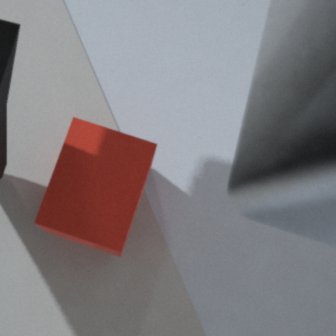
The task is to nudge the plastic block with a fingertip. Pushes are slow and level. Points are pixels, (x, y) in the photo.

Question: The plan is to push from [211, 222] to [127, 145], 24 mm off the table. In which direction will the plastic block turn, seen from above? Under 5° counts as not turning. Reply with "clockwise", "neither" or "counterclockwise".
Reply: counterclockwise
